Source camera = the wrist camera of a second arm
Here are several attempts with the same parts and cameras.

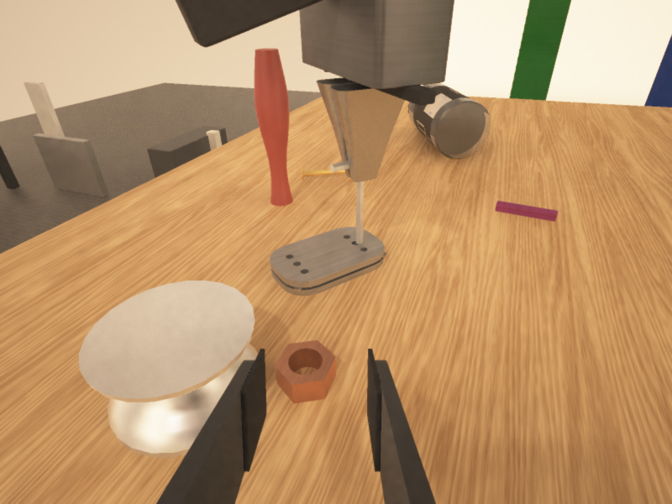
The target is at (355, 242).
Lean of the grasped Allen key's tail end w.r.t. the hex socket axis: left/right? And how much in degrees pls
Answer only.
0°

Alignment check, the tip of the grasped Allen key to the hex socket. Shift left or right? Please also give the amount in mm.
Left, 3 mm

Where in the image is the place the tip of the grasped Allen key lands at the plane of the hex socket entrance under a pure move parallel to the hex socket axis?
(359, 243)

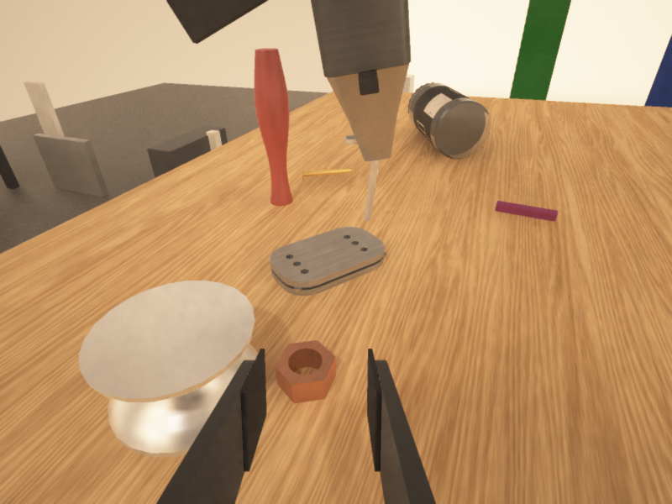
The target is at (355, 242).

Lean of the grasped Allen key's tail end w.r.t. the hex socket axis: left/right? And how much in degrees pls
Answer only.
Right, 5°

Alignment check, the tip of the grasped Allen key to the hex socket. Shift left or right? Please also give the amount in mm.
Left, 9 mm

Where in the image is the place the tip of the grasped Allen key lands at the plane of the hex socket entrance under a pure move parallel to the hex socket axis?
(367, 238)

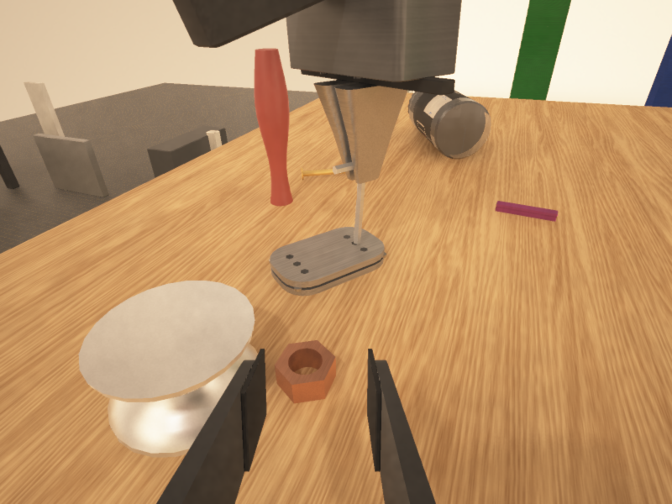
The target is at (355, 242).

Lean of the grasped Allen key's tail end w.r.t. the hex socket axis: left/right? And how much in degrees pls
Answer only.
Right, 3°

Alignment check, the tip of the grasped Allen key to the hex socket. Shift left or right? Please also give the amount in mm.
Left, 1 mm

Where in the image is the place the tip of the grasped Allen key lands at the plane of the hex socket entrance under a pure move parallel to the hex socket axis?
(356, 244)

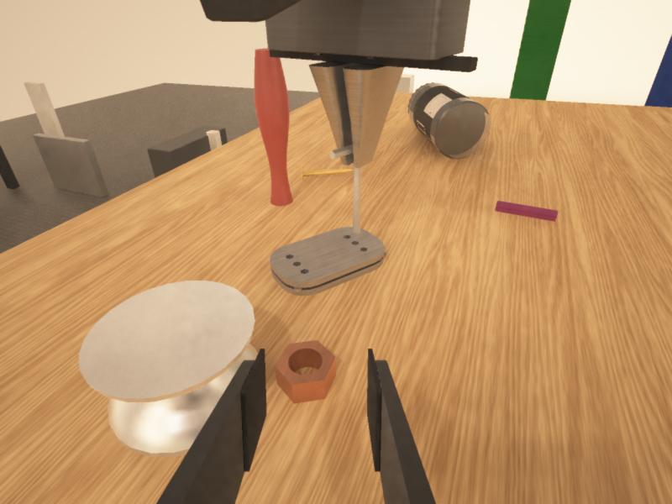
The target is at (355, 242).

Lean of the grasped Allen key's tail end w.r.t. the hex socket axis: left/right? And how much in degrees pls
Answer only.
0°

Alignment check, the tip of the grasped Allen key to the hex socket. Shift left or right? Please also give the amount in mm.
Left, 1 mm

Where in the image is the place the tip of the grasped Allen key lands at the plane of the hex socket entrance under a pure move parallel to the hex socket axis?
(356, 245)

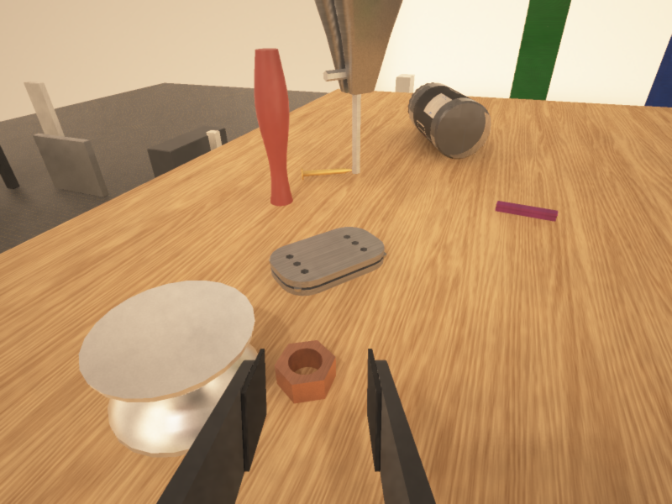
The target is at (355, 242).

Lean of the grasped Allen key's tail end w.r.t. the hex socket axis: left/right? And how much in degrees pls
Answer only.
0°

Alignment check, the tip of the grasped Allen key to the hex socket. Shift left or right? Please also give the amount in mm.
0 mm

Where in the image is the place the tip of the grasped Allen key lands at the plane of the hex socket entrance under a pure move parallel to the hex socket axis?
(355, 242)

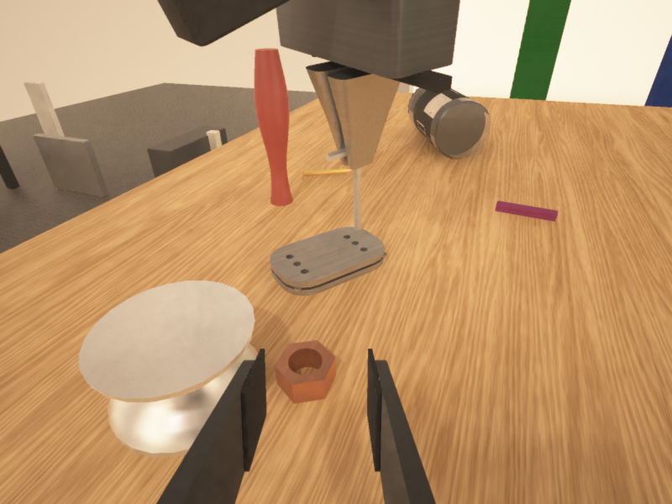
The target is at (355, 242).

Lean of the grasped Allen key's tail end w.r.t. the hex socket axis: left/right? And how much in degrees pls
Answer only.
Left, 2°

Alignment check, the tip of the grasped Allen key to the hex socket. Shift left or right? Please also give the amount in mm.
Left, 2 mm

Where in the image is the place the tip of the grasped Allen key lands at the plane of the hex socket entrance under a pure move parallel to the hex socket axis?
(357, 242)

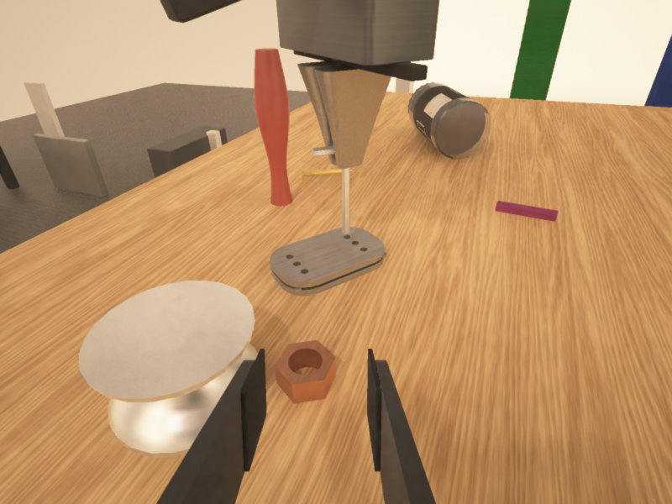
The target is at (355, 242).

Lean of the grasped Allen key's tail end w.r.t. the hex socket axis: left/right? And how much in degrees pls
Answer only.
0°

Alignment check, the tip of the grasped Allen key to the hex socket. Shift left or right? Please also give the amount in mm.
Right, 7 mm

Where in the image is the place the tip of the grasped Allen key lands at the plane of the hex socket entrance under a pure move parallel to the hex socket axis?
(346, 245)

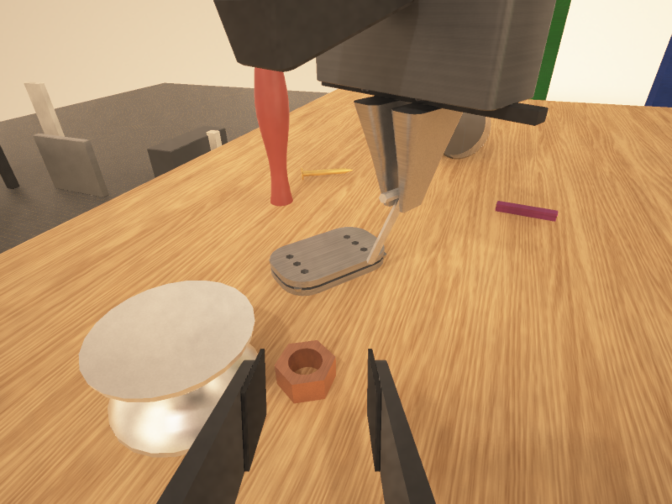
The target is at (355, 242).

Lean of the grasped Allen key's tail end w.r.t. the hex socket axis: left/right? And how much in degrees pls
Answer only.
Right, 18°

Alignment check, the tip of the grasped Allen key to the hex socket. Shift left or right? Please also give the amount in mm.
Left, 11 mm

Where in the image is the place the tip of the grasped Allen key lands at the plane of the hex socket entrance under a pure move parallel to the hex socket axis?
(370, 263)
